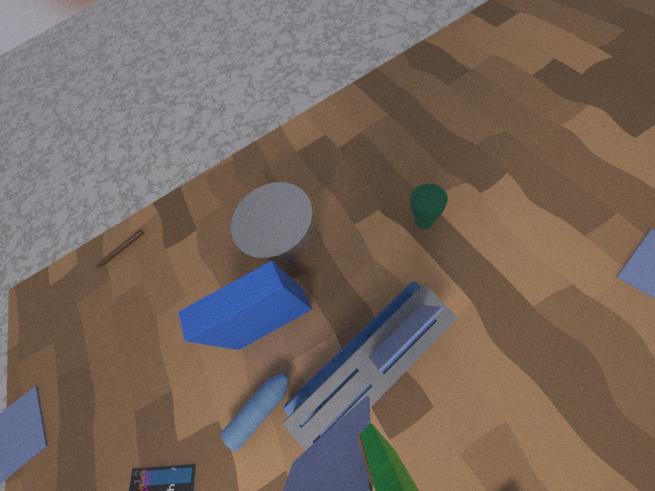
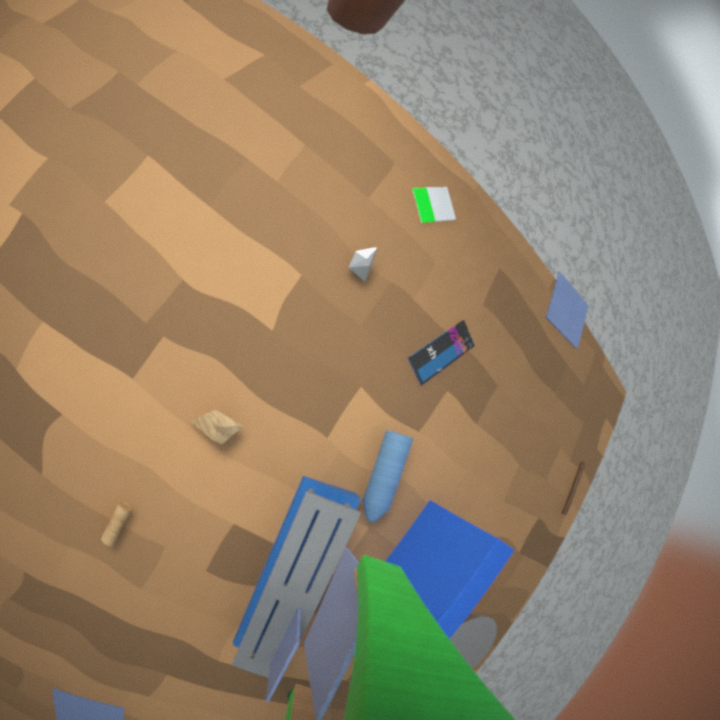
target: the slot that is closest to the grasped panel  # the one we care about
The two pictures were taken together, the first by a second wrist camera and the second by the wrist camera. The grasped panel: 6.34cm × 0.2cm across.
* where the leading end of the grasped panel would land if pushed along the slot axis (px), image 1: [329, 397]
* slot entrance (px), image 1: [329, 397]
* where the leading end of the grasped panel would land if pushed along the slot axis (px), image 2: [322, 557]
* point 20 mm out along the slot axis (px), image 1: [329, 406]
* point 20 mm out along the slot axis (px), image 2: [323, 569]
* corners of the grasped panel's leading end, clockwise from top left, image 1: [293, 460], [366, 395], [368, 398], [296, 463]
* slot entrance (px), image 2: [322, 557]
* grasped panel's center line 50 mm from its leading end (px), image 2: [338, 635]
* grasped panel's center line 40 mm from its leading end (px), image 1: [321, 478]
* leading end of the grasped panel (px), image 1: [331, 429]
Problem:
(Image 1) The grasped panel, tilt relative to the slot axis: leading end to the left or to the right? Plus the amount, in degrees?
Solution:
right, 8 degrees
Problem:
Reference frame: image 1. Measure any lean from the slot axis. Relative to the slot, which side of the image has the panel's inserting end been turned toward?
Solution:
Right
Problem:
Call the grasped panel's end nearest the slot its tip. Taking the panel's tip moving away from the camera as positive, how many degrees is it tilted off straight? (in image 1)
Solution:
-7°
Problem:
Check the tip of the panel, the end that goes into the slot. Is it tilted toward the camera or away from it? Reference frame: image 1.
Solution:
Toward the camera
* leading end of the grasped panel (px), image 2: [325, 597]
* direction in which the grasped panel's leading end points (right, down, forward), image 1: [0.12, 0.06, 0.99]
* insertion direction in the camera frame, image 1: [-0.02, 0.18, 0.98]
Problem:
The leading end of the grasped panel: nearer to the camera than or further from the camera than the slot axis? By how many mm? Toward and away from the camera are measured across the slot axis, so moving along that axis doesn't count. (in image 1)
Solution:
further, 0.2 mm
